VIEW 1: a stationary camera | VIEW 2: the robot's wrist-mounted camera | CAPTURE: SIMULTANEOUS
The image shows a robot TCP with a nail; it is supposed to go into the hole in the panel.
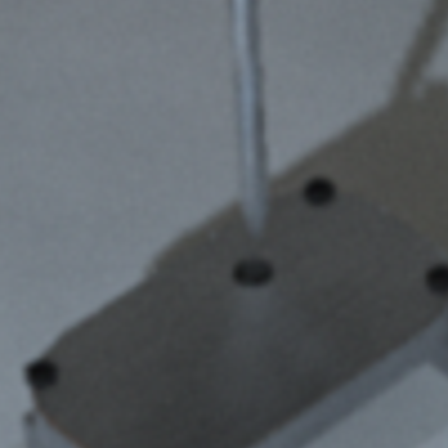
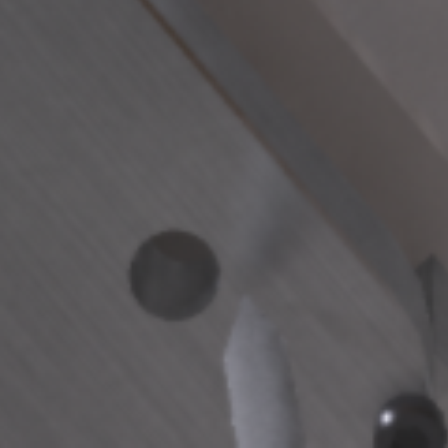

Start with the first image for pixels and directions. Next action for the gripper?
Tilt the nail's back end 11 degrees nearer to the camera, pivoting on its tip. Move the nail 1 mm to the left and 5 mm nearer to the camera. Then slide it straight in.
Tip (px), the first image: (257, 242)
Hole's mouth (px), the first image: (252, 272)
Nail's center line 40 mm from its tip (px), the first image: (244, 18)
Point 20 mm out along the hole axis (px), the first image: (244, 179)
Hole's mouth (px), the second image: (174, 275)
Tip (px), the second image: (246, 300)
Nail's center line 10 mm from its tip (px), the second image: (261, 388)
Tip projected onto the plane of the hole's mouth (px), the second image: (248, 288)
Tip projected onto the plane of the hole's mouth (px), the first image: (257, 248)
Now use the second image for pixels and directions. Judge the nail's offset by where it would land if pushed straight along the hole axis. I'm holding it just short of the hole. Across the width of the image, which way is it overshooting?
To the right.
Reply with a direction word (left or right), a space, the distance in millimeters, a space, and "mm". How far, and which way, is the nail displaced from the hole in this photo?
right 5 mm
